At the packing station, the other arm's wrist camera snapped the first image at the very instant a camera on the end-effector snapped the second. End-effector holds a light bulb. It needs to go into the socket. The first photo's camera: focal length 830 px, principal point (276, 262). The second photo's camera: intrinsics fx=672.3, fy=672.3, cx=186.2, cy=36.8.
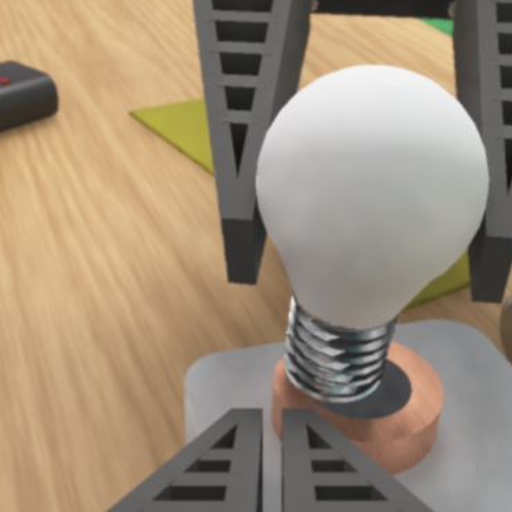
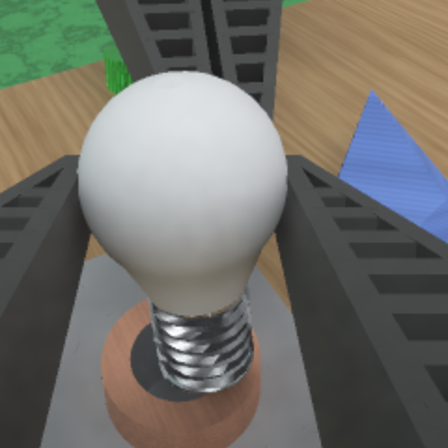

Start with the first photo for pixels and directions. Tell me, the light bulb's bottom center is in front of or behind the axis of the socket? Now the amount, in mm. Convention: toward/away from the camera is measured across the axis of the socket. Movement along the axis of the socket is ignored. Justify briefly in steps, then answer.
The first photo: bottom at (331, 369), socket at (358, 382)
The second photo: bottom at (206, 355), socket at (180, 354)
Let g be the gap along the axis, d the offset away from the first photo's camera, and s the offset to the right in the first photo
s ≈ -4.6 mm
In the first photo it looks 1.6 mm out along the axis: 0.78 g + 0.62 d + 0.01 s = 1.6
In the second photo it looks -0.6 mm out along the axis: 0.61 g - 0.79 d + 0.07 s = -0.6
Solving: g = 1.1 mm, d = 1.2 mm
Final answer: 1.2 mm behind
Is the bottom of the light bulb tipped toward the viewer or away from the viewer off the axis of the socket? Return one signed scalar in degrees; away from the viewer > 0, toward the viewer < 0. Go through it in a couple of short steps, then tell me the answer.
Bottom at (331, 369)
50 mm back along its center line: (388, 95)
If it were straight, that would be at (363, 77)
The difference has a component of 13.0 px toward the viewer
At about 2.46 px/mm, that's 13.0 / 2.46 = 5.3 mm
Its upper end leans asin(5.3 / 50) = 6° that way, so its bottom points away from the viewer
Final answer: 6
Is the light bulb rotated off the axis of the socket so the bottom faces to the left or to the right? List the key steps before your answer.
Bottom at (331, 369)
50 mm back along its center line: (388, 95)
If it were straight, that would be at (363, 77)
The difference has a component of 27.2 px to the right
At about 7.59 px/mm, that's 27.2 / 7.59 = 3.6 mm
Its upper end leans asin(3.6 / 50) = 4° that way, so its bottom points to the left
Final answer: Left
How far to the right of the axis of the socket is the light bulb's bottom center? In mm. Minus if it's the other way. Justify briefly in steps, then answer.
Bottom at (331, 369), socket at (358, 382)
Gap along the axis ≈ 1.1 mm
Pushed straight in, it lands at (331, 374)
Its miss has a component of 27.6 px to the left
Scale that way ≈ 6.05 px/mm
Offset = 27.6 / 6.05 = 4.6 mm
Final answer: -4.6
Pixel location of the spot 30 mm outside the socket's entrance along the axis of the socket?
(379, 223)
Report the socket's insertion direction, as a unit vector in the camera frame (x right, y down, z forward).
[-0.05, 0.86, 0.52]
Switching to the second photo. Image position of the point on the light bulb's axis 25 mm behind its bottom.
(190, 237)
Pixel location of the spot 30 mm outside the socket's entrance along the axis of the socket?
(171, 224)
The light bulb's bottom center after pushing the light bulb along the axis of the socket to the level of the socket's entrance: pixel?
(206, 360)
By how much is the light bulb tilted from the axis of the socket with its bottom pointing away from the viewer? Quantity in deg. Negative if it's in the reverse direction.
-6
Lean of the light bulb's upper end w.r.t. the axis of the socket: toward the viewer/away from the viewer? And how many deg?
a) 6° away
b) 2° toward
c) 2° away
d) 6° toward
a
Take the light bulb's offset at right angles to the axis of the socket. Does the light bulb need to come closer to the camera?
No.
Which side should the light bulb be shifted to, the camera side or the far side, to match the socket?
The far side, 1.5 mm.
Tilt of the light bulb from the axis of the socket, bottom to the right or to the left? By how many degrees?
4° right
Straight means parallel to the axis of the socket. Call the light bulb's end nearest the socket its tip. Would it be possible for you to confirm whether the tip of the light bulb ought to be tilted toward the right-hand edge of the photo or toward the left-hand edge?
It ought to be tilted toward the left-hand edge.
